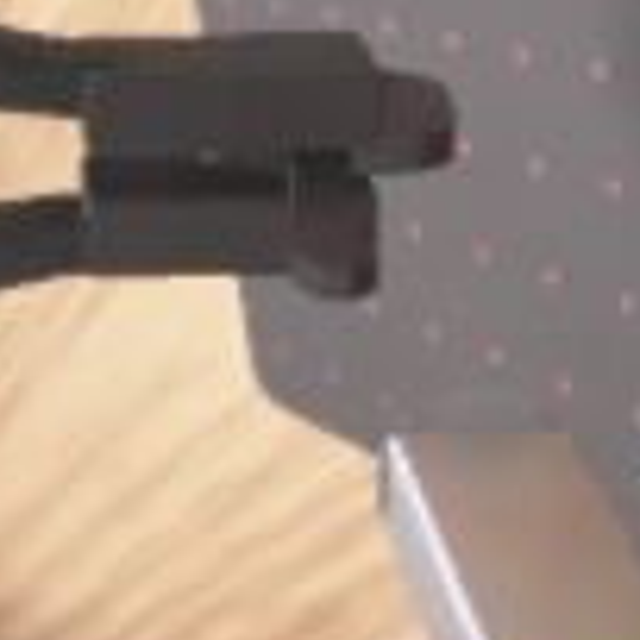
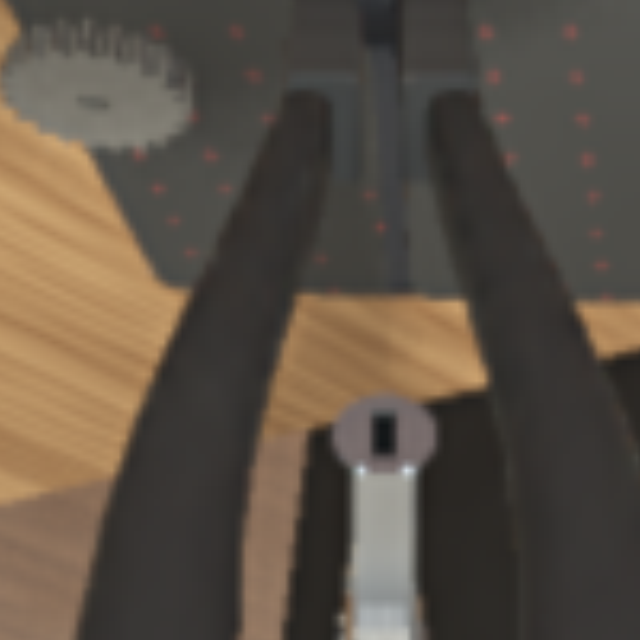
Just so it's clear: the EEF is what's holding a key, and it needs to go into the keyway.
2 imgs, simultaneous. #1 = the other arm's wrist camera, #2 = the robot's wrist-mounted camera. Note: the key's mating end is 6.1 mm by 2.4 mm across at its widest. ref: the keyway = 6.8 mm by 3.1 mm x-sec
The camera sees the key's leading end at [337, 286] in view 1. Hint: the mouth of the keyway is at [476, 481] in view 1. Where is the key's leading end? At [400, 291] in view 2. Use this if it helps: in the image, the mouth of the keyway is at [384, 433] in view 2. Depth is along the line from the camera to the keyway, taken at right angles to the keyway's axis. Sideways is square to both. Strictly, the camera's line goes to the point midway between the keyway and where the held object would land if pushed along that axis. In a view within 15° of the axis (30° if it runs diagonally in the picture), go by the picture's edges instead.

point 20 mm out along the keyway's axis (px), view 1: [406, 336]
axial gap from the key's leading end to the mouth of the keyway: 24.8 mm
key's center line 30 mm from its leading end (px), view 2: [383, 40]
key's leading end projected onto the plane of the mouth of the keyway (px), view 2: [399, 460]
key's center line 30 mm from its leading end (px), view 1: [325, 161]
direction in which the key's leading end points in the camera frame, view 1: [-0.08, 0.18, -0.98]
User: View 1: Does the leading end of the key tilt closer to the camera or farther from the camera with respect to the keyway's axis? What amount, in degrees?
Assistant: closer, 7°
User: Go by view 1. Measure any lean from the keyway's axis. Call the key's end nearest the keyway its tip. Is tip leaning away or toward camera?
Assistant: toward
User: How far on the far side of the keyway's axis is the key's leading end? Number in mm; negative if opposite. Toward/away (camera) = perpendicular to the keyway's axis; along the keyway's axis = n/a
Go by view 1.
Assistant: -3.2
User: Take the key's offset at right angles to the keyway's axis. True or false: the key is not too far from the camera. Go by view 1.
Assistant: True
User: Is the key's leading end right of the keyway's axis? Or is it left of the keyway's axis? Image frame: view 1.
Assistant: left
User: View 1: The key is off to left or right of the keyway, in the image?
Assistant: Left
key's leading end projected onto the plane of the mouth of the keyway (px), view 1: [411, 457]
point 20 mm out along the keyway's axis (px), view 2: [384, 300]
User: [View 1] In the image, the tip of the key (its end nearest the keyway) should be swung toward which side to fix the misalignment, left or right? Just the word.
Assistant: right
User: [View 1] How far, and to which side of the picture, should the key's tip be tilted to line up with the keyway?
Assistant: 6° to the right
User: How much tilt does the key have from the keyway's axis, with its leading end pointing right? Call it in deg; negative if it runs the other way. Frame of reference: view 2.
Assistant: 4
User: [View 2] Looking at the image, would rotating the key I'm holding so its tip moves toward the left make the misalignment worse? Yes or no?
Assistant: No
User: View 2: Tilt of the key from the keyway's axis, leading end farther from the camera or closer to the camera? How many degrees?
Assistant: closer, 8°
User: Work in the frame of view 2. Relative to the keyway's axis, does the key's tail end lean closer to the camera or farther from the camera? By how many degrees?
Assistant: farther, 8°
